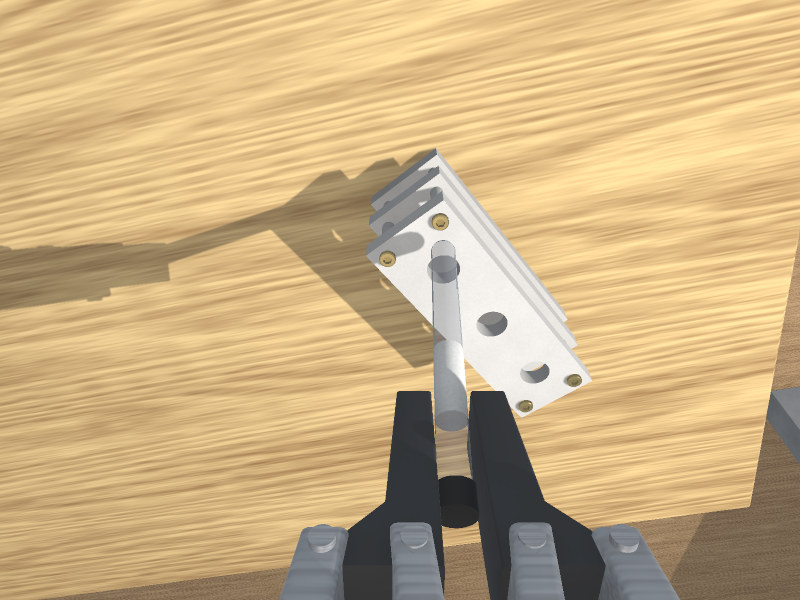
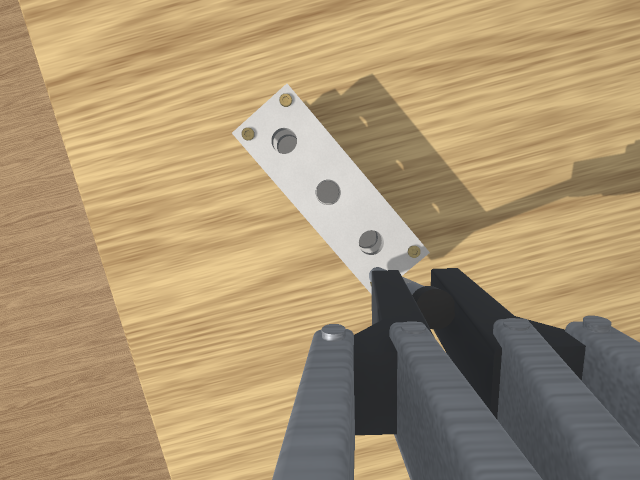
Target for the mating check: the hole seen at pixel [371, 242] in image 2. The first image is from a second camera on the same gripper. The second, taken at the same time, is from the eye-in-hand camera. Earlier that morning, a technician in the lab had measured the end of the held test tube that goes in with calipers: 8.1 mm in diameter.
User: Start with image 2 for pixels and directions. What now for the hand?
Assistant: Swing the held test tube's back end 6° down in the image, pivoting on its tip. Shift the held test tube 0.19 cm left and 1.41 cm up in the image. Then push it straight in.
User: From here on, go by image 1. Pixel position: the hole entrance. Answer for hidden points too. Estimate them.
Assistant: (443, 269)
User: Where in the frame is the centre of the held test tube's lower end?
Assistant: (443, 249)
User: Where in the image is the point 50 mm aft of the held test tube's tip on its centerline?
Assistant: (448, 357)
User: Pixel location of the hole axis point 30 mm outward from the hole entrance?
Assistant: (449, 318)
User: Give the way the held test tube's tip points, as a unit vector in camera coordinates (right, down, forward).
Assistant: [0.03, -0.65, 0.76]
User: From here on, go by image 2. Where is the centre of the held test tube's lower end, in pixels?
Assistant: (377, 275)
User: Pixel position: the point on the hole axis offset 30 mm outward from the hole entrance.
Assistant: (379, 251)
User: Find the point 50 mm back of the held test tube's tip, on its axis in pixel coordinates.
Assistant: (398, 287)
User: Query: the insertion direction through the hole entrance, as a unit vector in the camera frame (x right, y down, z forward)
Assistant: [0.01, -0.11, 0.99]
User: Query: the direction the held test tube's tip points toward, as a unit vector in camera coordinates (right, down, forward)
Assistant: [-0.01, 0.00, 1.00]
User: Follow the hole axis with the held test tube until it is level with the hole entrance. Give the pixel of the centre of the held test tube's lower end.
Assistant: (374, 271)
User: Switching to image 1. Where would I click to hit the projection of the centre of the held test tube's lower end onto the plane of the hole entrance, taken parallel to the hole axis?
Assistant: (441, 234)
